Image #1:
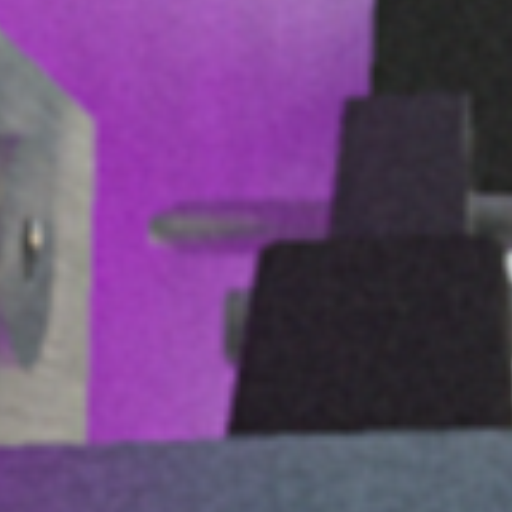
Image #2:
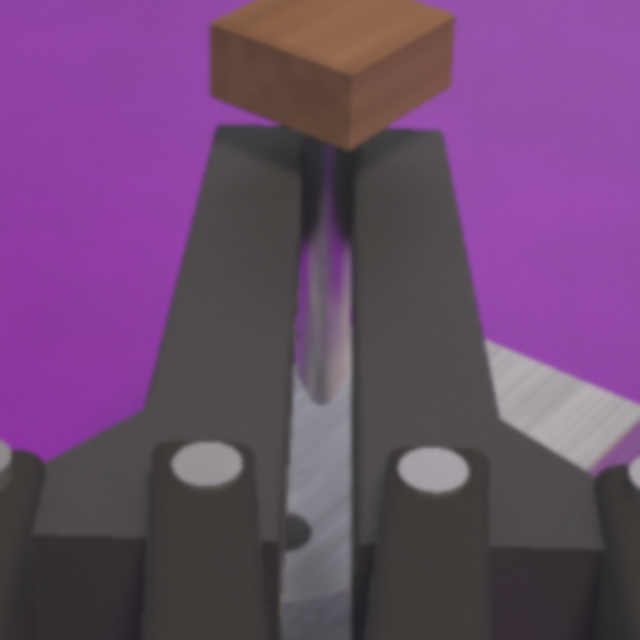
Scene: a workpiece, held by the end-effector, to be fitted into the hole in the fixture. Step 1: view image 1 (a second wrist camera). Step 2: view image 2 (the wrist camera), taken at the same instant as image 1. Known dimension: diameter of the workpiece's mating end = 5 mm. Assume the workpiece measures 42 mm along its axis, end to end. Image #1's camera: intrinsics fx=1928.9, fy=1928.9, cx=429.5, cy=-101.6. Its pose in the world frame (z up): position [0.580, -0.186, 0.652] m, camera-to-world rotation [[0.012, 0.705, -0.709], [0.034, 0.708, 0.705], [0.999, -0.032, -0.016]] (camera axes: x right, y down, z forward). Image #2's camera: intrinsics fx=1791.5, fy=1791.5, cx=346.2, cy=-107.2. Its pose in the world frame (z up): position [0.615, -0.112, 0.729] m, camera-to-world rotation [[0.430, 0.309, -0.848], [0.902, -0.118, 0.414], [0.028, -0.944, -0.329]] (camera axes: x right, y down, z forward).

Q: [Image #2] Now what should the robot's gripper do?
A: Shift the workpiece 3.6 mm left and 9.3 mm closer to the camera. Then guide it straight in.
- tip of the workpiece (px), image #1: (151, 228)
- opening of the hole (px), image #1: (30, 249)
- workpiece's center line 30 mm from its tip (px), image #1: (492, 224)
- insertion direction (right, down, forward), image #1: [-1.00, 0.03, 0.02]
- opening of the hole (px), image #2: (281, 530)
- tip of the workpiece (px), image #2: (321, 398)
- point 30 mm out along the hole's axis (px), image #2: (286, 254)
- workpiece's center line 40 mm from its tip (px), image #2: (333, 29)
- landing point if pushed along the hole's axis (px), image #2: (319, 469)
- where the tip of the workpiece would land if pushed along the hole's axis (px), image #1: (55, 231)
